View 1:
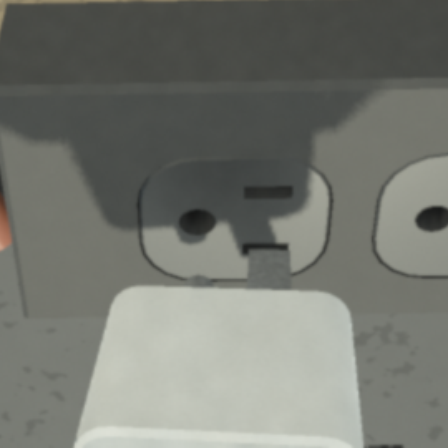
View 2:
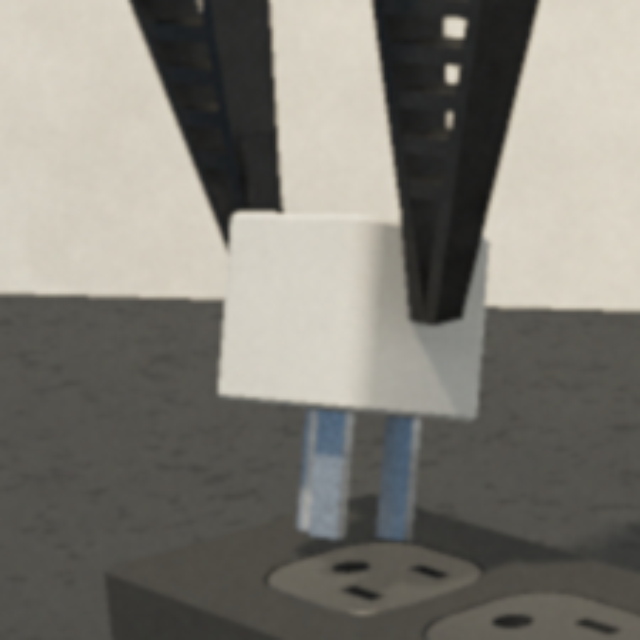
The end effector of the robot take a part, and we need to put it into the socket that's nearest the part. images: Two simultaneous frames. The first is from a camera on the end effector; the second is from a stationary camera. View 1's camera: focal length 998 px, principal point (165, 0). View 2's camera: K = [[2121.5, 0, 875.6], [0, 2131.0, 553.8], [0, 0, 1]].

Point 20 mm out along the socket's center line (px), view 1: (242, 327)
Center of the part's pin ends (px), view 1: (237, 287)
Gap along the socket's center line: 7.7 mm

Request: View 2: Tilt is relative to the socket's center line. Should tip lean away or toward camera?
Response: away

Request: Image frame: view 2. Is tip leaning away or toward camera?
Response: toward
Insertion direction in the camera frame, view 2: [0.00, 0.95, 0.32]
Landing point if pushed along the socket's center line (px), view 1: (234, 248)
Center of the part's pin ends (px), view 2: (338, 537)

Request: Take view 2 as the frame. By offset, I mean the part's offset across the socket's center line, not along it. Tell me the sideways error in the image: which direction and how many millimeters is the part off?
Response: Left, 5.0 mm

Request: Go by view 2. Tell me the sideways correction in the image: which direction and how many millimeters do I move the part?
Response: Right, 5.0 mm
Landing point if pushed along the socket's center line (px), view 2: (341, 585)
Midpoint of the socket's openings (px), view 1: (234, 221)
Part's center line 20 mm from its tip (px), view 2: (348, 403)

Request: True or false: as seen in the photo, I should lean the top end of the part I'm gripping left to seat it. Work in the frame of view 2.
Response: True

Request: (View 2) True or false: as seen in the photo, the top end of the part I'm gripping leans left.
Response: False
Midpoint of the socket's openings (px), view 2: (374, 575)
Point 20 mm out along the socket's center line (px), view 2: (365, 449)
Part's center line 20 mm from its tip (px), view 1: (230, 373)

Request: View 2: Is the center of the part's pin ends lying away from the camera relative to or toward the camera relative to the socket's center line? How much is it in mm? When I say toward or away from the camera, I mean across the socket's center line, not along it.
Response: 3.7 mm toward

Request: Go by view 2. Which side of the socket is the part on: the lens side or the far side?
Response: the lens side
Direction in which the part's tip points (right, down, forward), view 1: [0.11, -0.32, 0.94]

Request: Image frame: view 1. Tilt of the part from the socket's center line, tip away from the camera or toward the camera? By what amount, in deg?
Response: 15.8 degrees away

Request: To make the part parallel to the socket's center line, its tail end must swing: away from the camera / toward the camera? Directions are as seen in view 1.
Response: Away
